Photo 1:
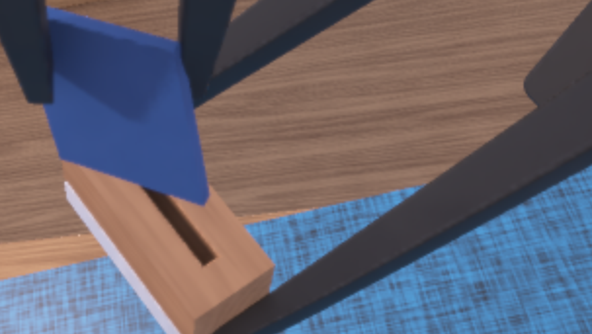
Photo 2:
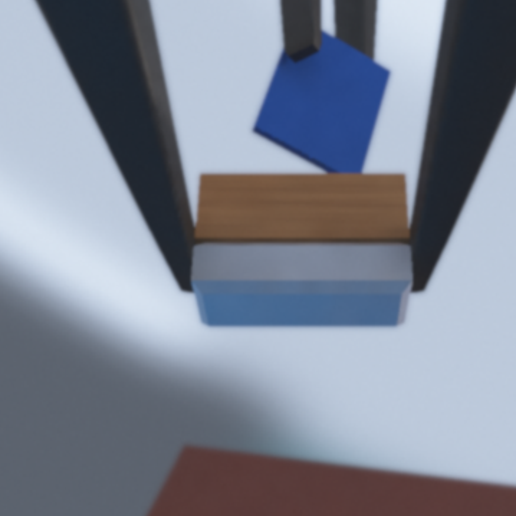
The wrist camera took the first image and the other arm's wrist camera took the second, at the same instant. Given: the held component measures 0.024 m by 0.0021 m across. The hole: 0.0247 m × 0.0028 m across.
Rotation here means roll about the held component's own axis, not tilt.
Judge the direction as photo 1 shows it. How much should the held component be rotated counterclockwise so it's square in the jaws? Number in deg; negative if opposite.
29
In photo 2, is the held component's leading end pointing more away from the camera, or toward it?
toward
